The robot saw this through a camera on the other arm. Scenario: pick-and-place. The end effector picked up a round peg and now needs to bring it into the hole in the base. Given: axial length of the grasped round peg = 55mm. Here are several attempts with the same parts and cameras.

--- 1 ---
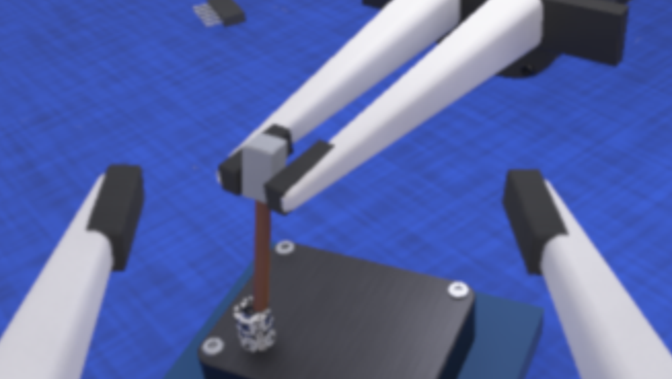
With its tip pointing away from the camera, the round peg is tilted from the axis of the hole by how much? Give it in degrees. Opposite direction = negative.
-3
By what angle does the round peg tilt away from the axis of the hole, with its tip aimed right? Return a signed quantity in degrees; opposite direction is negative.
-10
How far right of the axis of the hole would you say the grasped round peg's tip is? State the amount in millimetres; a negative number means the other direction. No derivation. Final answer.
3
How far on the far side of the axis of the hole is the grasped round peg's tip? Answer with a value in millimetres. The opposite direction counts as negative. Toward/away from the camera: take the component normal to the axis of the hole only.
-1
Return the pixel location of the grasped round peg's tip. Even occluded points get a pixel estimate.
[260, 307]
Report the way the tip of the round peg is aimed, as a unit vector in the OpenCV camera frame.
[-0.05, 0.83, 0.55]
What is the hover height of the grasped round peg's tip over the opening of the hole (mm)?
1

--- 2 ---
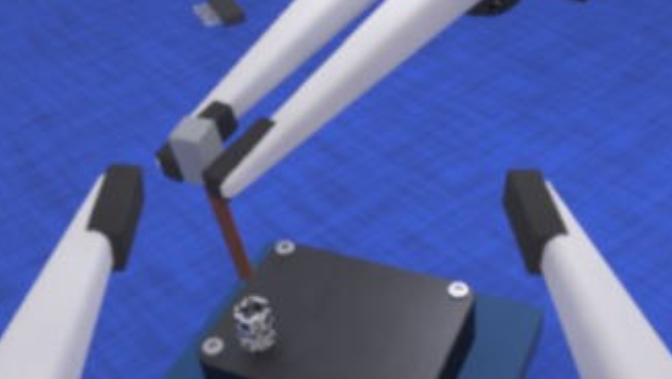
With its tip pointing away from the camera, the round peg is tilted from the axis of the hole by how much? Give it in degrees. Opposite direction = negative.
5
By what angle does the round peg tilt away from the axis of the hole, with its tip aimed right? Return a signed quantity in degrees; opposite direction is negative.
6
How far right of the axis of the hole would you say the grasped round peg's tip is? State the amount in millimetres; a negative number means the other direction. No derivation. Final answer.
0
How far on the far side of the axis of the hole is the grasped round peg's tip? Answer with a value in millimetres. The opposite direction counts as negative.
2
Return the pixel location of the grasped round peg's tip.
[245, 274]
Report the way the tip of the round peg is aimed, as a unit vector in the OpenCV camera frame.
[0.19, 0.69, 0.69]
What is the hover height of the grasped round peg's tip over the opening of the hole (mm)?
12

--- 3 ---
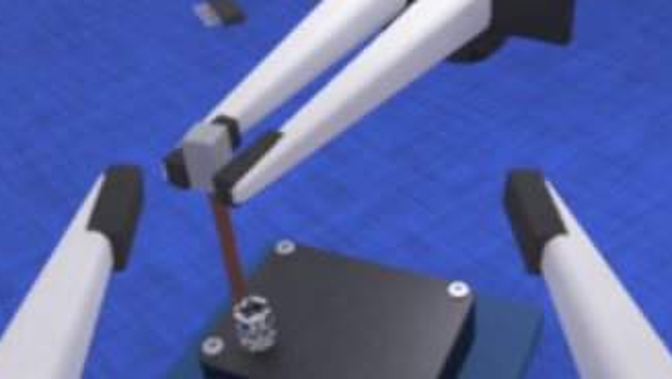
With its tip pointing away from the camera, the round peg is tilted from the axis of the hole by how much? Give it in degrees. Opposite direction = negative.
0
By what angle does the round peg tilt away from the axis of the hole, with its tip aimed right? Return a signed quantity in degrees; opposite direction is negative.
0
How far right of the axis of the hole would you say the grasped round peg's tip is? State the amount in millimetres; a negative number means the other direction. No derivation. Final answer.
-3
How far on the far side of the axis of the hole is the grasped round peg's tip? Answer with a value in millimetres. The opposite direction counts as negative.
-2
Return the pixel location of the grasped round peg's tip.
[239, 293]
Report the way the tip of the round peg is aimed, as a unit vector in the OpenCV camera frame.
[0.11, 0.77, 0.62]
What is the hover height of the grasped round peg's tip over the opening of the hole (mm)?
9

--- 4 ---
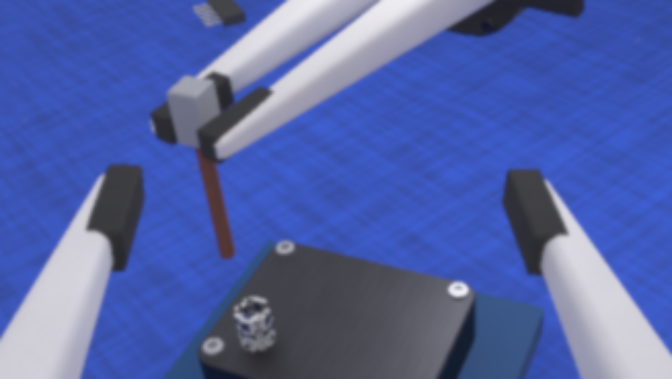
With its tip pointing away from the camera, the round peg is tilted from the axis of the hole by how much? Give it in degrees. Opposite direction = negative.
0
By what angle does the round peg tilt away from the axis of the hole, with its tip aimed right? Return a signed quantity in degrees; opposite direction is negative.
0
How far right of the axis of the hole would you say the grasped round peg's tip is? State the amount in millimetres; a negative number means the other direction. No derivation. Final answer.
-3
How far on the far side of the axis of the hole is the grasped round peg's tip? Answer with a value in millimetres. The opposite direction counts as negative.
4
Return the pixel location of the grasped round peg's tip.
[227, 254]
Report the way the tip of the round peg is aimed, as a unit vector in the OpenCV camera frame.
[0.11, 0.78, 0.62]
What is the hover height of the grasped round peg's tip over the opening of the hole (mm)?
19

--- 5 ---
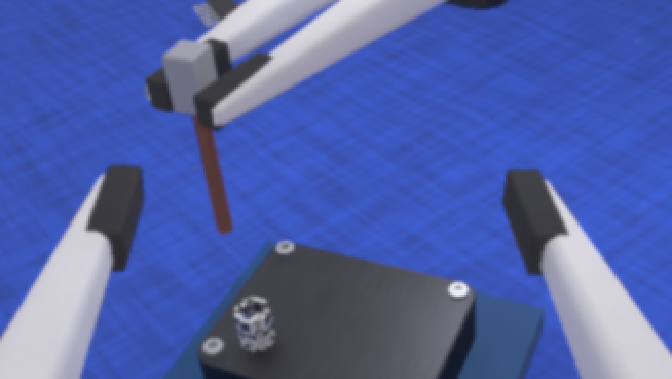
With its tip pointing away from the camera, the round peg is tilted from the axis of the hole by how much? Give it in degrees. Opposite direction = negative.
0
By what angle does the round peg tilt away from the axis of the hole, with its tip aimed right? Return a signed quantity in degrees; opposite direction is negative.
0
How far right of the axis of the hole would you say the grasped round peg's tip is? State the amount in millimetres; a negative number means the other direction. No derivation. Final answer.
-2
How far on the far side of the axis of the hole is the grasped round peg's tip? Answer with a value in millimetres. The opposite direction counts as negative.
2
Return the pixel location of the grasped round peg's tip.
[225, 228]
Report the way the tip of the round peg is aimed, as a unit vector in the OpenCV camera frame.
[0.11, 0.77, 0.62]
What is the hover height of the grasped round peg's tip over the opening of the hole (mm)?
30

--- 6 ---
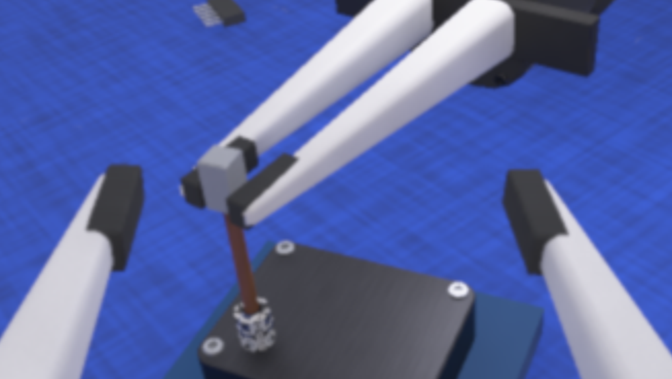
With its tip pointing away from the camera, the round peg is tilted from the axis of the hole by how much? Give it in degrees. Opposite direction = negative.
0
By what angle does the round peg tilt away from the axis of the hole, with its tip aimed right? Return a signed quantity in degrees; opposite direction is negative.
0
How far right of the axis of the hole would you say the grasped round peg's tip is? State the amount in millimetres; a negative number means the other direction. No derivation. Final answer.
0
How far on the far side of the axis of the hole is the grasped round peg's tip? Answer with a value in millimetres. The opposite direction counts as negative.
0
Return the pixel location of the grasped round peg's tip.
[251, 308]
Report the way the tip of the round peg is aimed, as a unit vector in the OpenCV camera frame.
[0.11, 0.77, 0.62]
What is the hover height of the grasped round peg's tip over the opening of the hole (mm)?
0

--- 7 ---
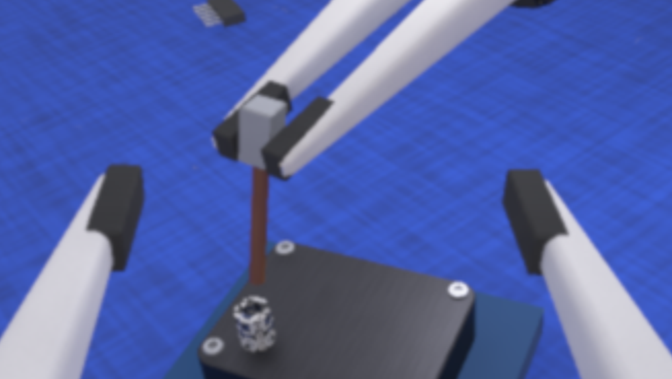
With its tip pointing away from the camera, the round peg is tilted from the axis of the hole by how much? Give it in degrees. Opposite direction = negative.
-2
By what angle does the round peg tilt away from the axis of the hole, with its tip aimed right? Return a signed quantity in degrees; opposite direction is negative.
-11
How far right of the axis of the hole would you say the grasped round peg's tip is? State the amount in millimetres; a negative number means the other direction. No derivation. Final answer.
3
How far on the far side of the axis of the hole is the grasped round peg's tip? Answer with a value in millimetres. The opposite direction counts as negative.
-4
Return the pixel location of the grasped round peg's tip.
[256, 280]
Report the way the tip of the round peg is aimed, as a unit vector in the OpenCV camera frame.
[-0.07, 0.82, 0.56]
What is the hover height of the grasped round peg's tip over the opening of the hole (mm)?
14
